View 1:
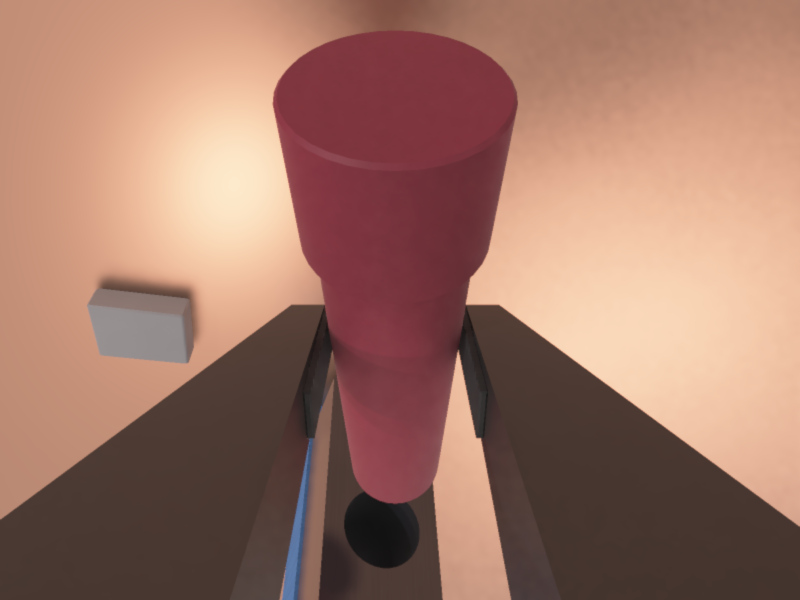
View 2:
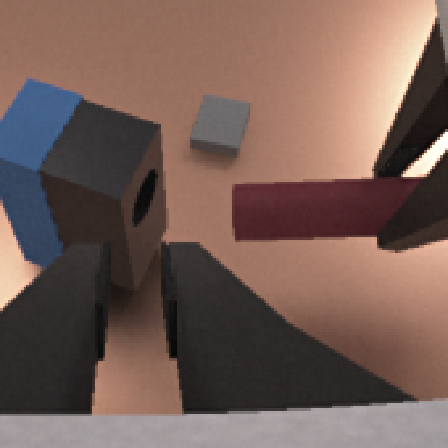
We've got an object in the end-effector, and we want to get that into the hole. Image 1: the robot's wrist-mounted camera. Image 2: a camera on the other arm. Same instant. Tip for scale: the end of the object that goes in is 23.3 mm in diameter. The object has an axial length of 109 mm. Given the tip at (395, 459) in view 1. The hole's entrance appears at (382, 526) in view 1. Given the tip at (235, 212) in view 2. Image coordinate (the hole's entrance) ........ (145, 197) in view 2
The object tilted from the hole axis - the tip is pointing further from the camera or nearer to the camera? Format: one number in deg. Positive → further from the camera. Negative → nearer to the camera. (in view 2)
-0.5
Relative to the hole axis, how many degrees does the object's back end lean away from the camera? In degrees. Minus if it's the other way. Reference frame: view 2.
0.5
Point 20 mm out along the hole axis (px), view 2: (190, 213)
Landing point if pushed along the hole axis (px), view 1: (358, 518)
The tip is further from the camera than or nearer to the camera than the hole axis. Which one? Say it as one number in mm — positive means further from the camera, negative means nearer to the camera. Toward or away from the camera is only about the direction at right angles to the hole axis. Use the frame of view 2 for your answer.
5
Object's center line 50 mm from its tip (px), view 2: (359, 207)
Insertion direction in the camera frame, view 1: [-0.32, 0.71, 0.63]
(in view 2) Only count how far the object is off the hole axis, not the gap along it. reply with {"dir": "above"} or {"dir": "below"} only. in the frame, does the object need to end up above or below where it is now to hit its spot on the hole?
{"dir": "below"}
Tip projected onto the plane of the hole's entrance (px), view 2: (153, 184)
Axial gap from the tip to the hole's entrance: 36 mm
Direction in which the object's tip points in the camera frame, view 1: [0.00, 0.62, 0.79]
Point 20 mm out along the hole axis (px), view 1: (403, 496)
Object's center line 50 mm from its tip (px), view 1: (395, 363)
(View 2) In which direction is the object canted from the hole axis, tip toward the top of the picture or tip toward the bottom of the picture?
Down
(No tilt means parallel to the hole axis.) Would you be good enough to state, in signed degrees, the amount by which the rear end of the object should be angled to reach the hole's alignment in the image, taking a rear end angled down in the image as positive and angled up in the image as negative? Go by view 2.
+20.9°
